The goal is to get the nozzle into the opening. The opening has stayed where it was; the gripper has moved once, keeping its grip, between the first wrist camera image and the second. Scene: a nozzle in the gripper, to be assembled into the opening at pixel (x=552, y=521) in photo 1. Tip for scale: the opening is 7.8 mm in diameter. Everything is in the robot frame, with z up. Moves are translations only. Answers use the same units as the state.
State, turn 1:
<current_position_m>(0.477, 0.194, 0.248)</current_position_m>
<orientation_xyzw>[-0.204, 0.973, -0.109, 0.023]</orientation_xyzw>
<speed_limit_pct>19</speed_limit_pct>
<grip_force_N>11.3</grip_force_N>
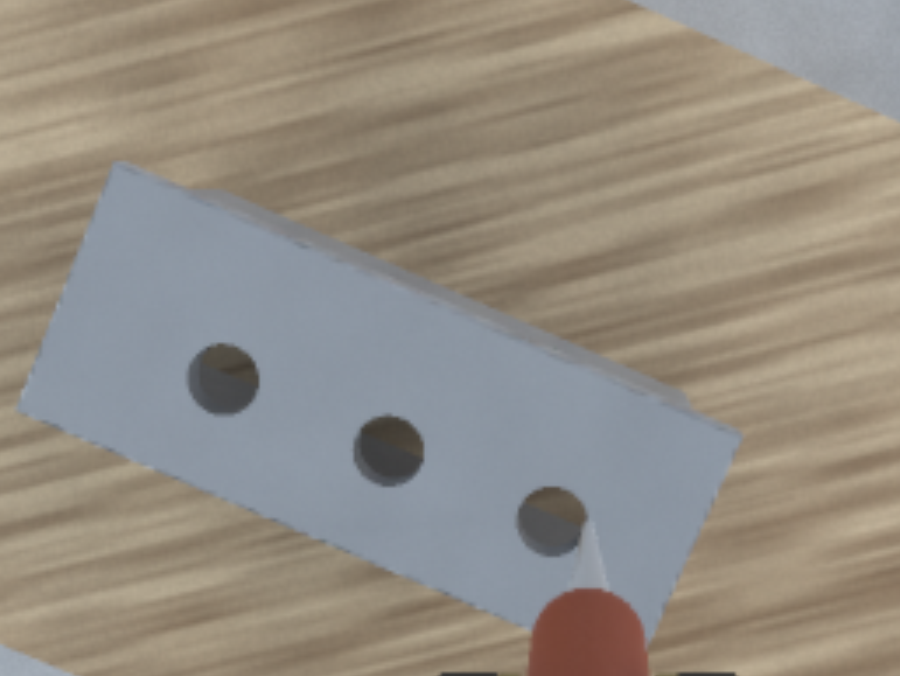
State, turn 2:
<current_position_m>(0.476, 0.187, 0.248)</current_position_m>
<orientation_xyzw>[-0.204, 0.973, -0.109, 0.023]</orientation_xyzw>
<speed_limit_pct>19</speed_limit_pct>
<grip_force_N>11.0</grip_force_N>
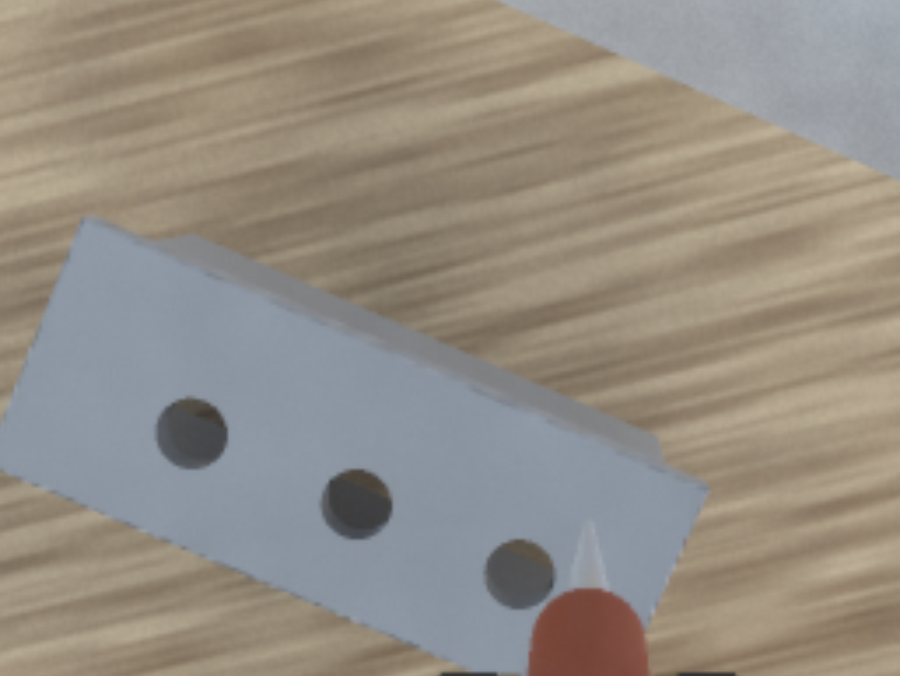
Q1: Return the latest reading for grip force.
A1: 11.0 N

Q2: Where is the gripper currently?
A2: (0.476, 0.187, 0.248)
